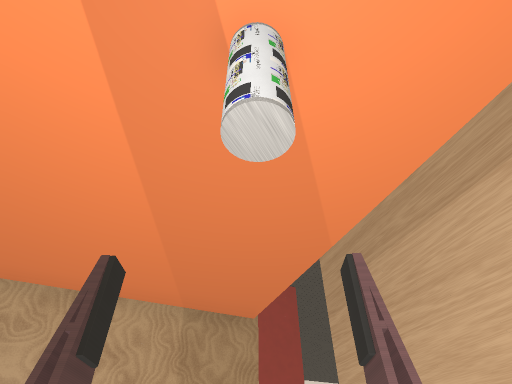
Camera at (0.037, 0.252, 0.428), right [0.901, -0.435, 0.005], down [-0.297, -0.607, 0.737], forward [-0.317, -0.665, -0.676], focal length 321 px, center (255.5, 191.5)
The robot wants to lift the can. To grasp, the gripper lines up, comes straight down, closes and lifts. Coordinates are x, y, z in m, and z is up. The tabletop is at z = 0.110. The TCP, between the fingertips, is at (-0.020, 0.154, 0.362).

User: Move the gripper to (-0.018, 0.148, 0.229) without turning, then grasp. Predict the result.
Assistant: A finger catches its edge, and pushes it aside.
